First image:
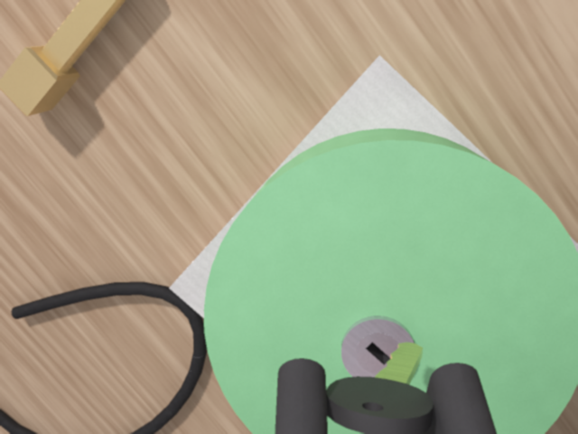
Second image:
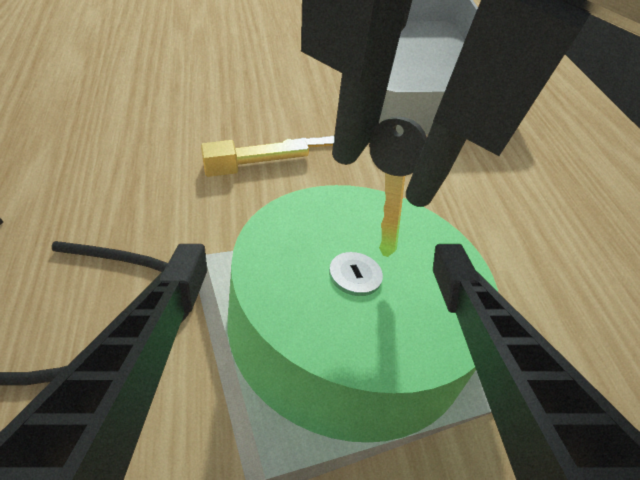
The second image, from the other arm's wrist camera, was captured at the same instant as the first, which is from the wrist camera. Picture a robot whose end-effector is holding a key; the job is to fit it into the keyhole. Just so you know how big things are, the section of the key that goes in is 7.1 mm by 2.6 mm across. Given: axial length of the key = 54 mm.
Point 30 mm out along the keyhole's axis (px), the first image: (383, 413)
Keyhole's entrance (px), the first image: (378, 353)
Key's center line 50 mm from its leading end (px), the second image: (399, 130)

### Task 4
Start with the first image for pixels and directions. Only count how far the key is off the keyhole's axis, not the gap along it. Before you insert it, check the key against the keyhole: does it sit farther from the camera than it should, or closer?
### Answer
Closer

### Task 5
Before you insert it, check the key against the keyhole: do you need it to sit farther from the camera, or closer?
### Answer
Farther

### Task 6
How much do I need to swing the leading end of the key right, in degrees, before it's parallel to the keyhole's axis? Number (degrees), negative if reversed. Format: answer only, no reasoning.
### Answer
-12

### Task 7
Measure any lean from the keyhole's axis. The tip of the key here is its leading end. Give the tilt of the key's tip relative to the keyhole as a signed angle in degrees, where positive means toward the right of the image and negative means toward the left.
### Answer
+12°
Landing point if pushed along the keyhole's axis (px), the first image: (407, 332)
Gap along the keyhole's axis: 8.8 mm
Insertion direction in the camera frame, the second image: [-0.17, 0.71, 0.68]
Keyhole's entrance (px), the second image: (356, 271)
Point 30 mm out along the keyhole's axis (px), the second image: (374, 215)

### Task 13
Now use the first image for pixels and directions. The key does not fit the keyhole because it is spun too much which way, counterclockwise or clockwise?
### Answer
counterclockwise
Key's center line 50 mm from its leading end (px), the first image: (372, 415)
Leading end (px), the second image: (386, 255)
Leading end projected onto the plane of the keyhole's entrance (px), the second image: (381, 270)

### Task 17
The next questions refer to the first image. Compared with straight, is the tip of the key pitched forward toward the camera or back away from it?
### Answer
The tip is pitched back away from the camera.

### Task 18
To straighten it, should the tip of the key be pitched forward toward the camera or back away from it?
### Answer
The tip should be pitched forward toward the camera.
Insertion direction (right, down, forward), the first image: [0.11, -0.24, 0.96]
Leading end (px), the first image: (410, 347)
